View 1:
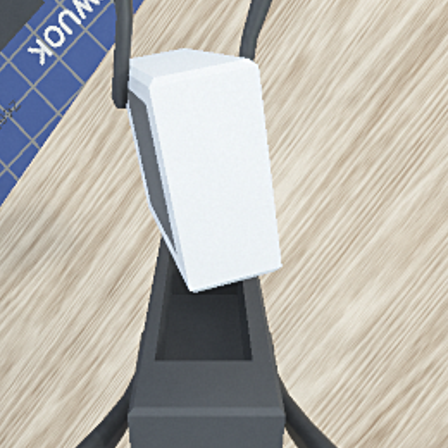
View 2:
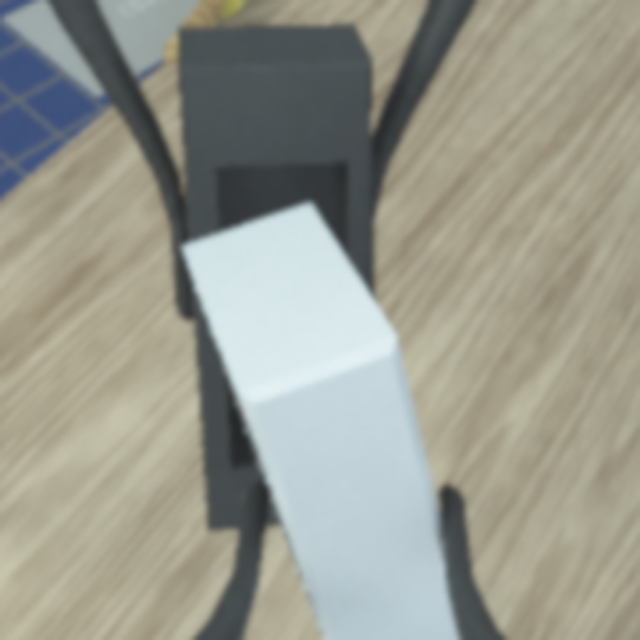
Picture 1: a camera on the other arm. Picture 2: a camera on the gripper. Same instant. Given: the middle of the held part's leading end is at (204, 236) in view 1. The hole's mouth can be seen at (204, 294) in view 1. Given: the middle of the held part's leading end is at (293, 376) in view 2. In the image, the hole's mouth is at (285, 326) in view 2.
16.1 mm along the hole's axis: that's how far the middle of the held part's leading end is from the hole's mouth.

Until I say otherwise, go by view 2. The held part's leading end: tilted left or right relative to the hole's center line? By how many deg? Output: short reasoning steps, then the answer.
Leading end at (293, 376)
30 mm back along its center line: (347, 492)
If it were straight, that would be at (311, 495)
The difference has a component of 36.0 px right
At about 7.52 px/mm, that's 36.0 / 7.52 = 4.8 mm
Its rear end leans asin(4.8 / 30) = 9° that way, so its leading end points left
So: 9° left
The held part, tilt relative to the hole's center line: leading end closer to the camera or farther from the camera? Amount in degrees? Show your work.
Leading end at (293, 376)
30 mm back along its center line: (347, 492)
If it were straight, that would be at (311, 495)
The difference has a component of 5.1 px farther from the camera
At about 5.94 px/mm, that's 5.1 / 5.94 = 0.9 mm
Its rear end leans asin(0.9 / 30) = 2° that way, so its leading end points closer to the camera
So: 2° closer
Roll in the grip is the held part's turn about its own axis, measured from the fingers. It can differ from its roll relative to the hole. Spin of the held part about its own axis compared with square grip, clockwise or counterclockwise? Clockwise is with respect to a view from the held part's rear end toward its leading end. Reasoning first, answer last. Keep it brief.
Across its leading end, its midline runs from (242, 394) to (342, 358)
Square in the fingers, that would run from (240, 383) to (344, 368)
So it's rolled about 14° counterclockwise
So: counterclockwise
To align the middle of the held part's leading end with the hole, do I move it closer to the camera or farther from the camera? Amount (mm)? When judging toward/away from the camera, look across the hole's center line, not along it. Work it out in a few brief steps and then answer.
View 2: leading end at (293, 376), hole at (285, 326)
View 1: leading end at (204, 236), hole at (204, 294)
Let g be the gap along the axis, d the offset away from view 2's camera, and s the offset to the right in view 2
s ≈ -0.1 mm
In view 2 it looks 7.8 mm out along the axis: 0.5 g + 0.87 d = 7.8
In view 1 it looks 14.0 mm out along the axis: 0.87 g + 0.48 d - 0.06 s = 14.0
Solving: g = 16.3 mm, d = -0.4 mm
So: 0.4 mm farther
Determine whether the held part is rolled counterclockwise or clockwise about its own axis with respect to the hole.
counterclockwise
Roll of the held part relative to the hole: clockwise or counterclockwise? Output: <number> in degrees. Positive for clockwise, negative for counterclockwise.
-14
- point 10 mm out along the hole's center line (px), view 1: (204, 258)
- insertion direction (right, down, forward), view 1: [0.00, 0.90, 0.45]
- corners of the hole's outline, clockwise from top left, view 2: (215, 166), (348, 162), (344, 461), (230, 468)
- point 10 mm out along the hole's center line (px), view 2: (290, 356)
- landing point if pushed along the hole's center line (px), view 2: (285, 325)
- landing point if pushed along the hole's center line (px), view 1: (204, 294)
